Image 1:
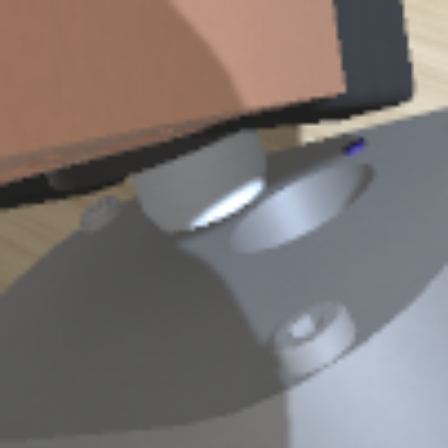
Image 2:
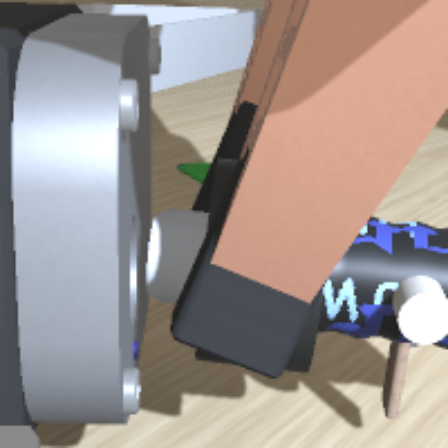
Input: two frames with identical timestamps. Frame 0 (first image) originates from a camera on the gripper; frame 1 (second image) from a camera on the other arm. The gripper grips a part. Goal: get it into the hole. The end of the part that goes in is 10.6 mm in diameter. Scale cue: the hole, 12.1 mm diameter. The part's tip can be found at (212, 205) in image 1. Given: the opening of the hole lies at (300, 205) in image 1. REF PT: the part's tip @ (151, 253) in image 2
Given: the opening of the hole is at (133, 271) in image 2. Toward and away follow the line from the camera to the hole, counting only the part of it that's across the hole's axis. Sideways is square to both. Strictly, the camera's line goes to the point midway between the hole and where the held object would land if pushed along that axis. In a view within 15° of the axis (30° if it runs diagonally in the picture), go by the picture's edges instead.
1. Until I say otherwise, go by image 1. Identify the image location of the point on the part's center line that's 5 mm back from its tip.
(190, 141)
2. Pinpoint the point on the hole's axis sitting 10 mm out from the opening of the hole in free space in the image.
(245, 75)
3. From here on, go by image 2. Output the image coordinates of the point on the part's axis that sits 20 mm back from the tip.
(327, 273)
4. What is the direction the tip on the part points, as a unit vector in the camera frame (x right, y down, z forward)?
[-0.99, -0.11, 0.04]
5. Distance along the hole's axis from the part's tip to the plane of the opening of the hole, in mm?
1.5 mm
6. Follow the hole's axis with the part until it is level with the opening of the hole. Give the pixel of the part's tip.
(138, 253)
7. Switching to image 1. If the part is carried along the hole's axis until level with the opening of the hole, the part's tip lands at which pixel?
(220, 222)
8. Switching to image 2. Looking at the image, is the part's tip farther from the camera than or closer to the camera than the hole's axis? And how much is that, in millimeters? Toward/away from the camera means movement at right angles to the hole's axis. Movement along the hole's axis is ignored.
8.8 mm farther
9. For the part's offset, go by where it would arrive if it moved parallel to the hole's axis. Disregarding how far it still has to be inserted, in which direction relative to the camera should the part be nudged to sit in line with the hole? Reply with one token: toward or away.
toward
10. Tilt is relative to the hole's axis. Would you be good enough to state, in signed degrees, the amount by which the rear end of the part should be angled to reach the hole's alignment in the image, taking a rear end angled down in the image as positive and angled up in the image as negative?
-5°
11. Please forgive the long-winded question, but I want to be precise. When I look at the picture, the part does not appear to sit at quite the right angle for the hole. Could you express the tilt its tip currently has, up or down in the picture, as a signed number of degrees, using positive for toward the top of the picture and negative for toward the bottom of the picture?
+5°
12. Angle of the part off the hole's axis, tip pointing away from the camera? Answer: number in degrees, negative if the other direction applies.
2
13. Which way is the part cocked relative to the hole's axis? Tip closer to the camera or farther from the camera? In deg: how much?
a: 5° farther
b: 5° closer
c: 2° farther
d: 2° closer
c
